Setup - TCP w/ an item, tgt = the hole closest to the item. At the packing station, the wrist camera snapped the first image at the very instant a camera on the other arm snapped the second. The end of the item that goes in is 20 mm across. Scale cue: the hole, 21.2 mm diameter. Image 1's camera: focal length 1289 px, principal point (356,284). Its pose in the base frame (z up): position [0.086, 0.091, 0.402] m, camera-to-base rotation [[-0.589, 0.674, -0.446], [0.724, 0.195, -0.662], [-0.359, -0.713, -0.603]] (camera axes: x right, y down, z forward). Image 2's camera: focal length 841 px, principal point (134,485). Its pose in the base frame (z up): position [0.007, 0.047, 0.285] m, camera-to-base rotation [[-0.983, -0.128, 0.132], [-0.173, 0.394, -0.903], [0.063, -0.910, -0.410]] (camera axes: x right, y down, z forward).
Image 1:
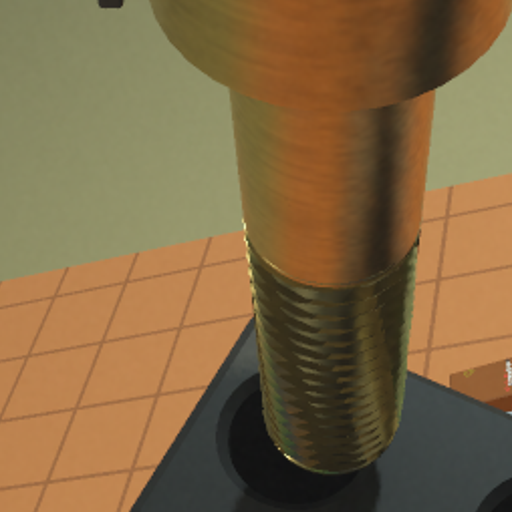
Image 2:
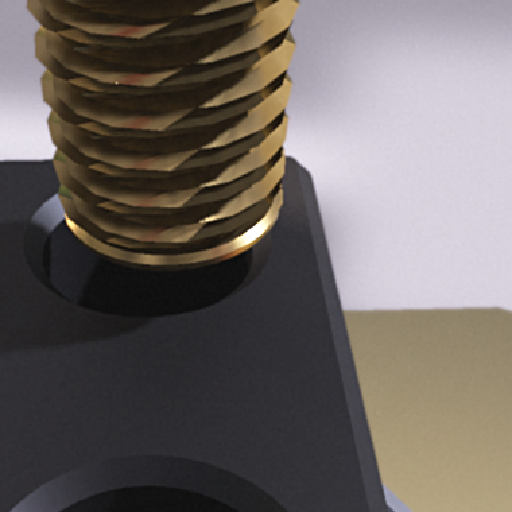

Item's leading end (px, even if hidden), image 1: (332,414)
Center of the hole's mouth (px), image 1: (298,433)
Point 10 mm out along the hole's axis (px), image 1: (296,402)
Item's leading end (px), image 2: (171,206)
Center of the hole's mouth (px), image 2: (147,236)
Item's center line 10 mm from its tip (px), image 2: (167,98)
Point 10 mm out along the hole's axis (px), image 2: (145,140)
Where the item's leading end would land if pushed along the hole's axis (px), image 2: (171,264)
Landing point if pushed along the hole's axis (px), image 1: (332,433)
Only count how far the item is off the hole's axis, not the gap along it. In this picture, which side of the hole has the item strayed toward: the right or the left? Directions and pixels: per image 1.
It has strayed toward the right.
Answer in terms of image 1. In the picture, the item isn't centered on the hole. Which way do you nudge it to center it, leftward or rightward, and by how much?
Leftward, 5.2 mm
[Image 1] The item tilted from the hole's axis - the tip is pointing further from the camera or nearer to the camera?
Further
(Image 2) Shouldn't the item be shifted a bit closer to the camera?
No
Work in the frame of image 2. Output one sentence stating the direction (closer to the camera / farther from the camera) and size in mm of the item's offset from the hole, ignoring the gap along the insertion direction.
The item is 4.6 mm closer to the camera.
